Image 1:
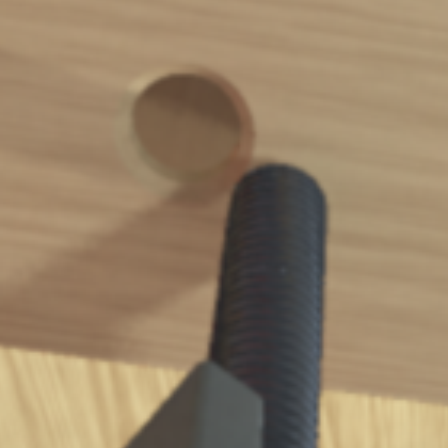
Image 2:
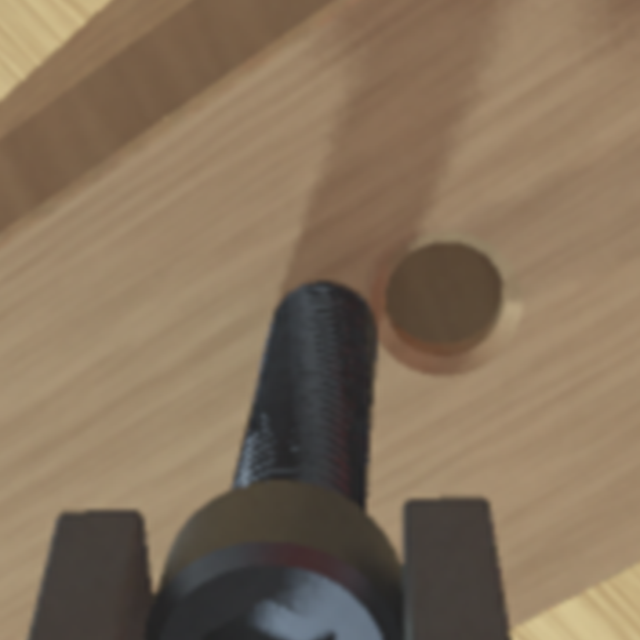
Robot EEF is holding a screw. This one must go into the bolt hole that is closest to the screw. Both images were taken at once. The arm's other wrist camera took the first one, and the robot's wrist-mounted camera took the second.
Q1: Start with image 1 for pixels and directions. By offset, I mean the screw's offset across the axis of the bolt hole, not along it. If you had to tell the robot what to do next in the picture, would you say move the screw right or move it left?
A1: I'd say move it left.

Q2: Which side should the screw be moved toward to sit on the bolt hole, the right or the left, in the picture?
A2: left

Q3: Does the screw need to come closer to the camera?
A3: Yes.

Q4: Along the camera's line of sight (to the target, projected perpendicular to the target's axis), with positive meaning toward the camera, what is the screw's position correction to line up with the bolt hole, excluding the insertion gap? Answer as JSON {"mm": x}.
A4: {"mm": 4.8}

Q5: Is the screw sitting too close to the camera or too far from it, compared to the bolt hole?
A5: Too far

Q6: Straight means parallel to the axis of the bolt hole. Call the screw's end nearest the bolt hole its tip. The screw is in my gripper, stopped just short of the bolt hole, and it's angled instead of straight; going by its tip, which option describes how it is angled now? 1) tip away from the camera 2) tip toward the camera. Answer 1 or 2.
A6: 2
